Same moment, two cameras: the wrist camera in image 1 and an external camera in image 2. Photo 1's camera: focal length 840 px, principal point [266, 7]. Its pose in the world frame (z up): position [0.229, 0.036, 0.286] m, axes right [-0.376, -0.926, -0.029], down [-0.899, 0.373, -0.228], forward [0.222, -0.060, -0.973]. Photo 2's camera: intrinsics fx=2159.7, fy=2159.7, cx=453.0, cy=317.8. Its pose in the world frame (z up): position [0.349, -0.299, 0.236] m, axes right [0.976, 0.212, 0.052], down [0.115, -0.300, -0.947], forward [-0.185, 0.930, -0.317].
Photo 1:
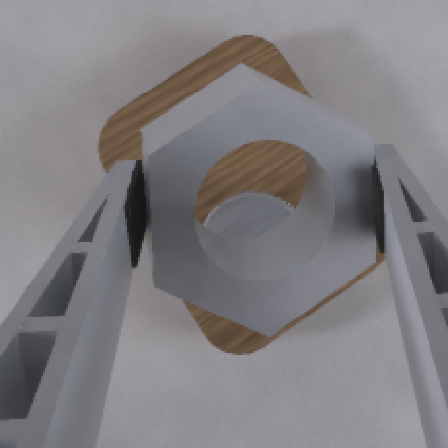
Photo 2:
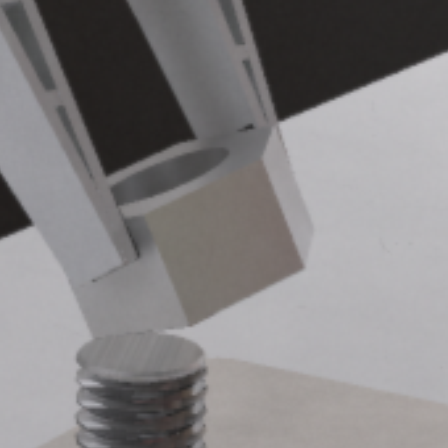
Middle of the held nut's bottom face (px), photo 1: [244, 176]
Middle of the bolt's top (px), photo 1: [252, 249]
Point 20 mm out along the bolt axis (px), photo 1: [247, 254]
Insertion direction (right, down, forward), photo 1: [0.03, 0.23, 0.97]
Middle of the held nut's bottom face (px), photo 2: [206, 283]
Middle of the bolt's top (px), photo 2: [141, 351]
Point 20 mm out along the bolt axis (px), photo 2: [142, 244]
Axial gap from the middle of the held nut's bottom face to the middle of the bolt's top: 15.7 mm
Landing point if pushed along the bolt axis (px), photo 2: [205, 368]
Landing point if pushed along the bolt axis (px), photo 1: [248, 179]
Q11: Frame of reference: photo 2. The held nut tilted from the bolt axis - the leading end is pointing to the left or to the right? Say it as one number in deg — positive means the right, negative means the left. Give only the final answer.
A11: +22
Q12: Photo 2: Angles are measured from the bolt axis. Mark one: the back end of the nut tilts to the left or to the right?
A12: left
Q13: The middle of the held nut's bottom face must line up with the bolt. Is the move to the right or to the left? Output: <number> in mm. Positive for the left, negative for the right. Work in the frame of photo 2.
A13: +11.2
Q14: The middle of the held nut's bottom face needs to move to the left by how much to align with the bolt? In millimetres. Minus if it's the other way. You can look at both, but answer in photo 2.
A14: +11.2
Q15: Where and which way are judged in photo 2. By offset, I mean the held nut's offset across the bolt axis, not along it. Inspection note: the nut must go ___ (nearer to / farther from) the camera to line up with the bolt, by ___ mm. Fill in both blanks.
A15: Farther from, 8.7 mm
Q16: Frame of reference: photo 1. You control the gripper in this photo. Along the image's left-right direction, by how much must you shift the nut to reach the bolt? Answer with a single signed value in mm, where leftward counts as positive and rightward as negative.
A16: -0.9 mm
